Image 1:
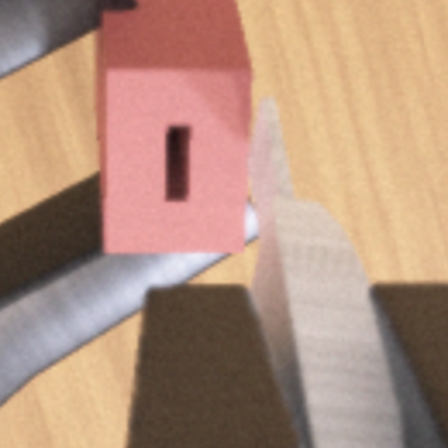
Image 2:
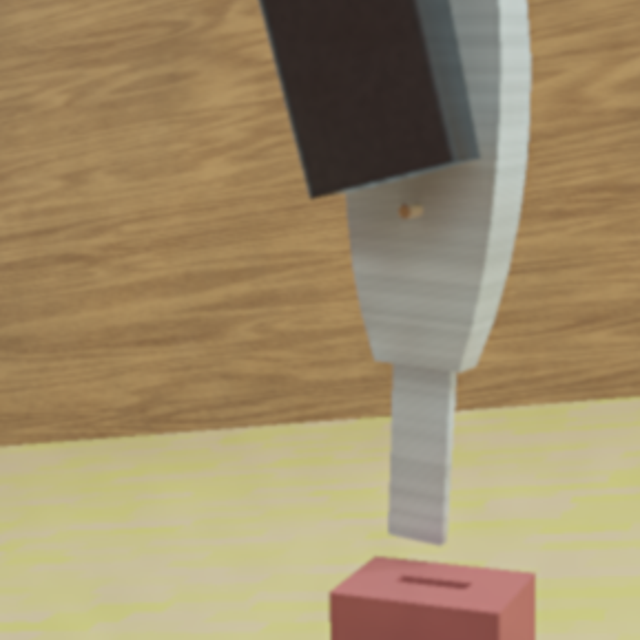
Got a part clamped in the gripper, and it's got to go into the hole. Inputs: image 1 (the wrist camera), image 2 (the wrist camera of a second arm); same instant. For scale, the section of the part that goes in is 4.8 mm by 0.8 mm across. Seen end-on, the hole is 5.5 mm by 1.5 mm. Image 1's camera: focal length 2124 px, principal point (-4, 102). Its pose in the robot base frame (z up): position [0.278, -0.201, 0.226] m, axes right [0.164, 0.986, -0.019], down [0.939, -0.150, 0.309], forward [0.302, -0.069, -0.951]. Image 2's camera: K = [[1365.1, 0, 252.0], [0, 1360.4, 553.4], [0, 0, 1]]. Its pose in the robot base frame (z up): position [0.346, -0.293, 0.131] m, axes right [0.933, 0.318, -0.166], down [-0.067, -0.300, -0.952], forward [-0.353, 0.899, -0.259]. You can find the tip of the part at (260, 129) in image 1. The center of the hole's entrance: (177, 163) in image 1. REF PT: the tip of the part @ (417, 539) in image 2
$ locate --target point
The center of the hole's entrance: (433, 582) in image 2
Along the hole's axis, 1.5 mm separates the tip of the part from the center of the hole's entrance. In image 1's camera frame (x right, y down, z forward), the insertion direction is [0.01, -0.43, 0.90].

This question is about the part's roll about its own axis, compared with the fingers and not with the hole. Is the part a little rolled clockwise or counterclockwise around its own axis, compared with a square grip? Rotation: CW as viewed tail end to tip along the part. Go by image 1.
clockwise
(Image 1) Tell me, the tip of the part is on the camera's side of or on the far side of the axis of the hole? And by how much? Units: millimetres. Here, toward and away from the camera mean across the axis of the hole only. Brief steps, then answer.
Image 1: tip at (260, 129), hole at (177, 163)
Image 2: tip at (417, 539), hole at (433, 582)
Let g be the gap along the axis, d the offset away from image 1's camera, and s the offset to the right in image 1
s ≈ 5.4 mm
In image 1 it looks -1.4 mm out along the axis: 0.46 g + 0.89 d - 0.04 s = -1.4
In image 2 it looks 3.3 mm out along the axis: 0.94 g - 0.05 d + 0.33 s = 3.3
Solving: g = 1.5 mm, d = -2.1 mm
=> camera's side, 2.1 mm
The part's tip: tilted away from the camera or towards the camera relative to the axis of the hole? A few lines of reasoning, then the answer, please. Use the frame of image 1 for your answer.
Tip at (260, 129)
20 mm back along its center line: (293, 314)
If it were straight, that would be at (298, 294)
The difference has a component of 19.8 px away from the camera
At about 16.19 px/mm, that's 19.8 / 16.19 = 1.2 mm
Its tail end leans asin(1.2 / 20) = 3° that way, so its tip points towards the camera
=> towards
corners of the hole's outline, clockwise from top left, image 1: (166, 124), (190, 124), (188, 201), (164, 201)
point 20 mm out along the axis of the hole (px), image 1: (201, 329)
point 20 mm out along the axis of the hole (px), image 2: (429, 309)
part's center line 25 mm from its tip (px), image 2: (431, 206)
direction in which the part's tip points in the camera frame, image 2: [0.00, 0.94, 0.35]
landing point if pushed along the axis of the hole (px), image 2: (417, 558)
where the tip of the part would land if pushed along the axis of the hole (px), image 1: (258, 118)
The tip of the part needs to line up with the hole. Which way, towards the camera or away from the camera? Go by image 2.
towards
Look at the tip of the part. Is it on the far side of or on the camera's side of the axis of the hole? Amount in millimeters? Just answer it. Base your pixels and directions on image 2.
far side, 5.7 mm
